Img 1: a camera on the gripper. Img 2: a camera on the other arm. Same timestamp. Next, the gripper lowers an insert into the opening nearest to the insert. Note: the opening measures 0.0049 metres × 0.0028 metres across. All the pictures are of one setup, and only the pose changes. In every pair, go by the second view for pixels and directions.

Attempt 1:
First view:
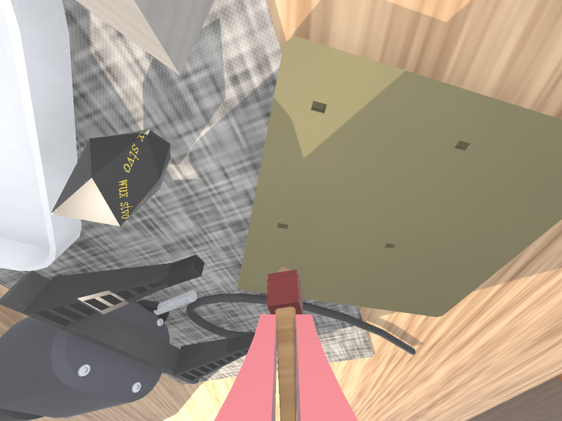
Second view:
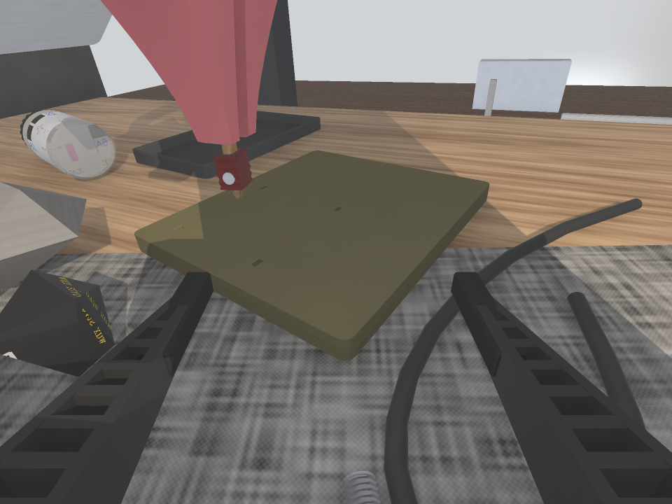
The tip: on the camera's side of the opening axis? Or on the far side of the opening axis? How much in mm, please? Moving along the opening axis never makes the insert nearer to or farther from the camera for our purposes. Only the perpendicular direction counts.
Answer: 2.6 mm to the far side

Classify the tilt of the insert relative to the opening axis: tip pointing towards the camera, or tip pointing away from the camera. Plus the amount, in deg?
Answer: 2° towards

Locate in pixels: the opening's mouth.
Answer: (257, 262)

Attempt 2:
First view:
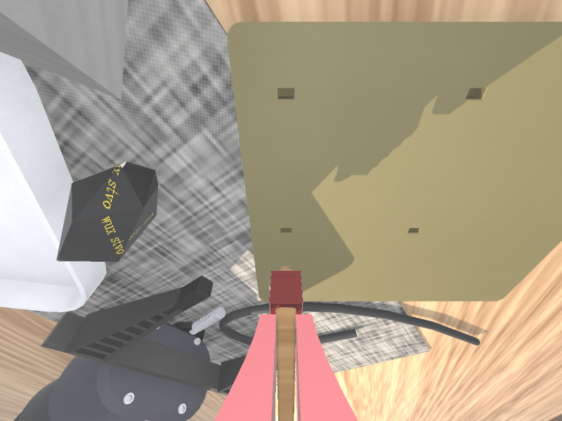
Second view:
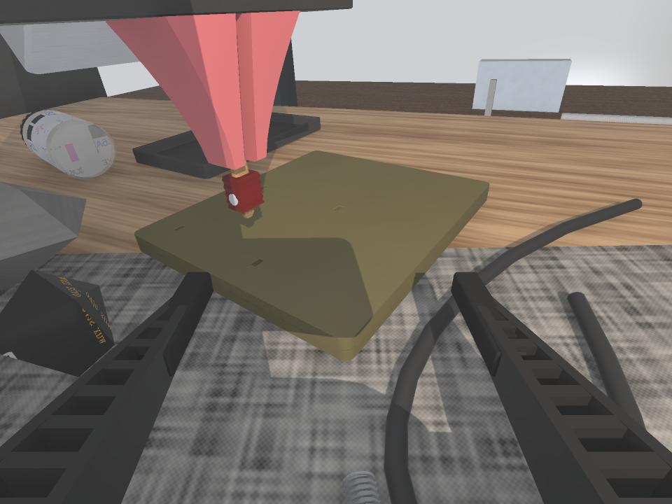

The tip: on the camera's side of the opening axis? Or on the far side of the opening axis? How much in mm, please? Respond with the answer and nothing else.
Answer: 0.0 mm

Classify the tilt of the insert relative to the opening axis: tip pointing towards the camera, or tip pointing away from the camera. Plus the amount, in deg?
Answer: 0°

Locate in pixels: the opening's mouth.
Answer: (257, 262)

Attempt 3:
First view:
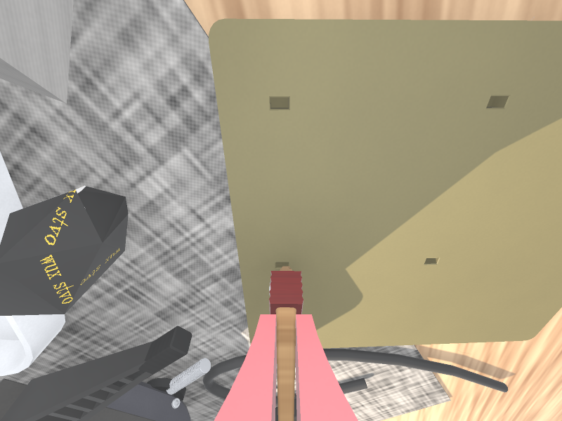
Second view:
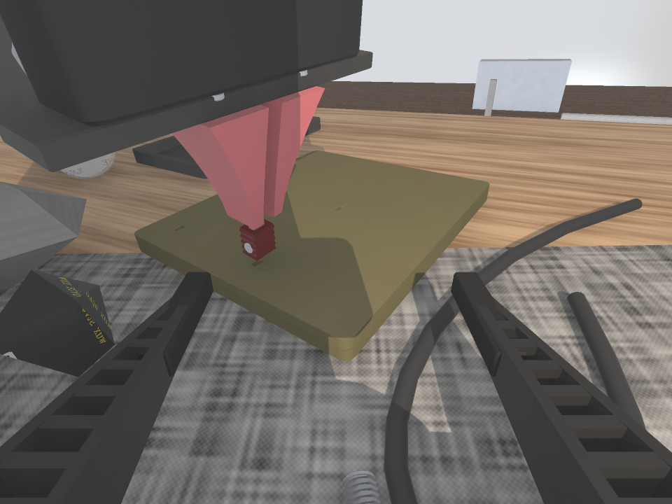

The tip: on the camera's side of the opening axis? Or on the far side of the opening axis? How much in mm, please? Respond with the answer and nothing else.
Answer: 0.5 mm to the far side

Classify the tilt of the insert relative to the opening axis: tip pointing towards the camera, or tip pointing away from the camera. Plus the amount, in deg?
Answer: 7° away

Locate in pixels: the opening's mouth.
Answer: (257, 262)

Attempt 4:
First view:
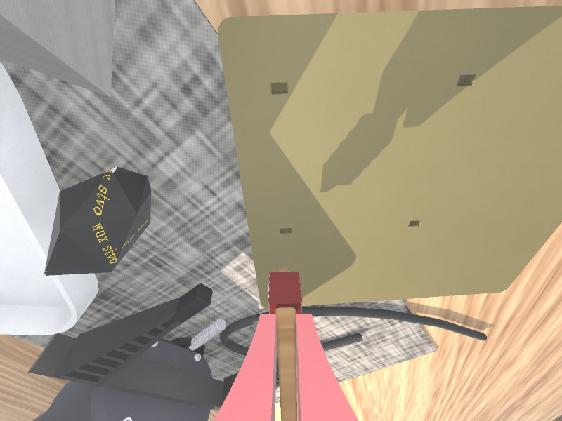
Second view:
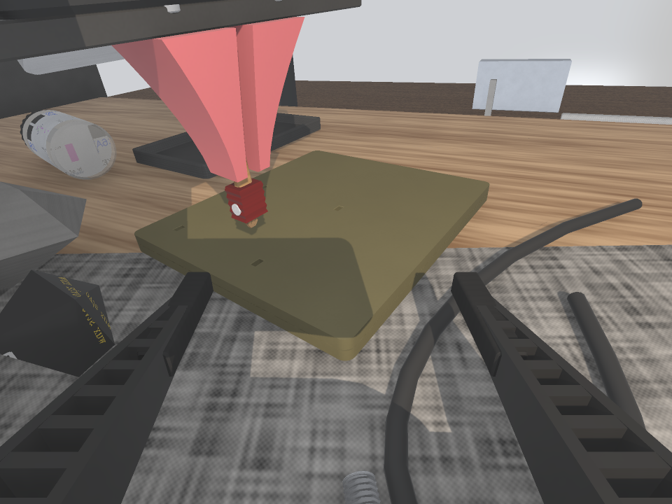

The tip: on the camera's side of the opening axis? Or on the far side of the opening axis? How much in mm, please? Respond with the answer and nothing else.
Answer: 3.8 mm to the camera's side

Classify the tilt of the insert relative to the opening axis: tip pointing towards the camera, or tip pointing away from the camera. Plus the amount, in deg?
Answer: 1° away

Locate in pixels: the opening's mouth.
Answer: (257, 262)
